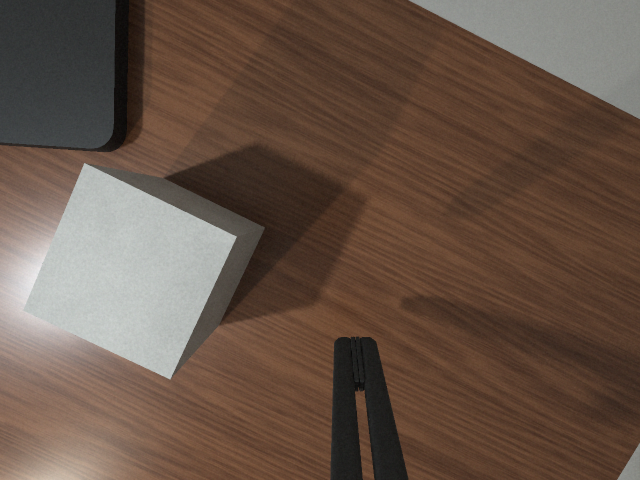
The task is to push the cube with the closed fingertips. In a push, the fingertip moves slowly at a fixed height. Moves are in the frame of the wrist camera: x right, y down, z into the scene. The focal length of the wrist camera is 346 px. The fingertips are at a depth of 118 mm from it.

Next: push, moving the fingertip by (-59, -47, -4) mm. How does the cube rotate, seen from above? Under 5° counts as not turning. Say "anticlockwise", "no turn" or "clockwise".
anticlockwise

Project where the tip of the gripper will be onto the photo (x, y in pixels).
(178, 201)

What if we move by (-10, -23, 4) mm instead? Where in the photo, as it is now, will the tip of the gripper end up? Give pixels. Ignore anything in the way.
(325, 271)

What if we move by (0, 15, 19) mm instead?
(349, 366)

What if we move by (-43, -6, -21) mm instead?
(209, 341)

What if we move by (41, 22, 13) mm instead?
(459, 390)

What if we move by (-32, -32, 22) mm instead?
(269, 247)

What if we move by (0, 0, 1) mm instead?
(354, 340)
